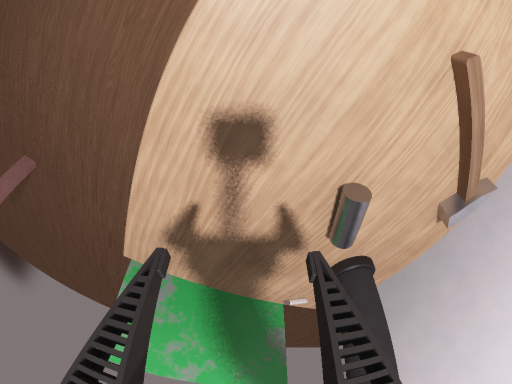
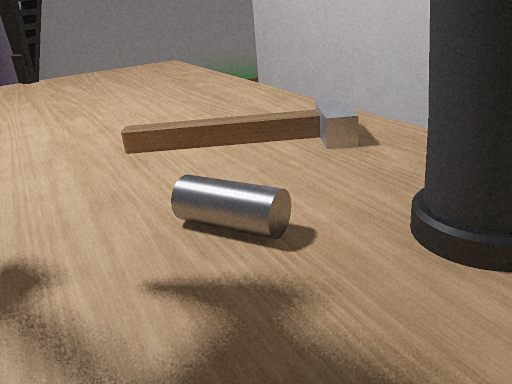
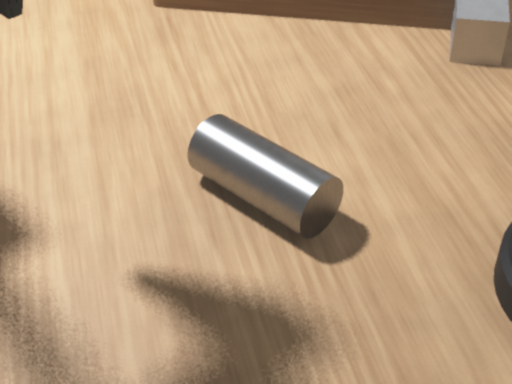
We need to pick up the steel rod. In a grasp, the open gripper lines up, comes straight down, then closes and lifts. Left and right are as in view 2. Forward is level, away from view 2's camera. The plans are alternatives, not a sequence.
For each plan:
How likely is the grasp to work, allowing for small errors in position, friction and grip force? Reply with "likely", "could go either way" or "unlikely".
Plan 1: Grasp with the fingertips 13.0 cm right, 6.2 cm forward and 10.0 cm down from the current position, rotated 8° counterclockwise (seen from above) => likely
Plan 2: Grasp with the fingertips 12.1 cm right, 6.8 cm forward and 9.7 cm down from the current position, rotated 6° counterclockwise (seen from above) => likely
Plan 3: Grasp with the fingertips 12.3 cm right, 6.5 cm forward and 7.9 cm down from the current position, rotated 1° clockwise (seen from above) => unlikely
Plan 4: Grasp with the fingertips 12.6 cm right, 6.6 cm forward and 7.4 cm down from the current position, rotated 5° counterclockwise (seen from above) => unlikely
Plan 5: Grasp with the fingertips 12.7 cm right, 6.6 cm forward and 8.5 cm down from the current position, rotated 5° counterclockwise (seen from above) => unlikely
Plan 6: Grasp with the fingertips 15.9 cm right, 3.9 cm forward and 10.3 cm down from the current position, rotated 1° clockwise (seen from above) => unlikely
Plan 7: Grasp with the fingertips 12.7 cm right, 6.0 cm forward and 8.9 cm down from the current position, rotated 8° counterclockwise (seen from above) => unlikely
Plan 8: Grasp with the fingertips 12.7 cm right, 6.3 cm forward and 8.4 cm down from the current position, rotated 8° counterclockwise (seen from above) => unlikely
